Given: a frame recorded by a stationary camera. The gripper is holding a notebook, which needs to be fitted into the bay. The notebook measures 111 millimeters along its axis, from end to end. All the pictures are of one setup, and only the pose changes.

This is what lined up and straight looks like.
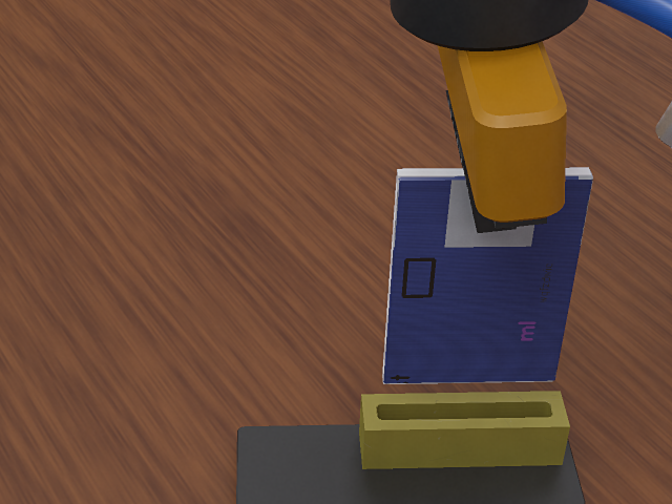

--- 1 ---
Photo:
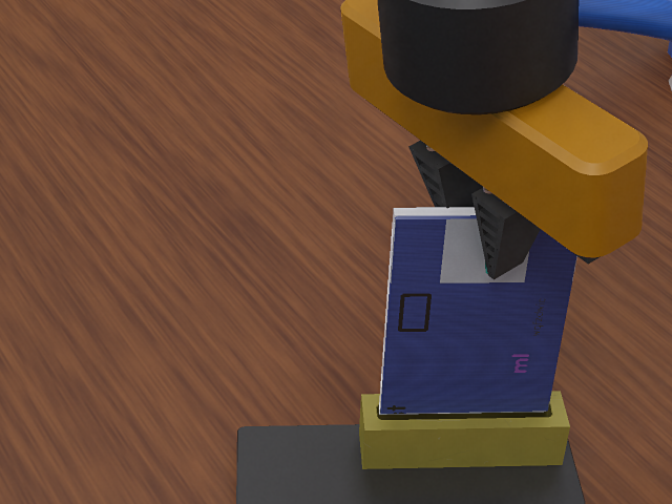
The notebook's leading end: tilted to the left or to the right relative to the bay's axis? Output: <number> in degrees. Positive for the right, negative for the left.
0

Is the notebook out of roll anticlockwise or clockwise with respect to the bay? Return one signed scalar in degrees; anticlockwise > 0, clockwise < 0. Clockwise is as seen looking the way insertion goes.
0

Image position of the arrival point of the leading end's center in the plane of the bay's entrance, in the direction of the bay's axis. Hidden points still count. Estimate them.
(463, 409)

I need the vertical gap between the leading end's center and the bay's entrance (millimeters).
0.2 mm
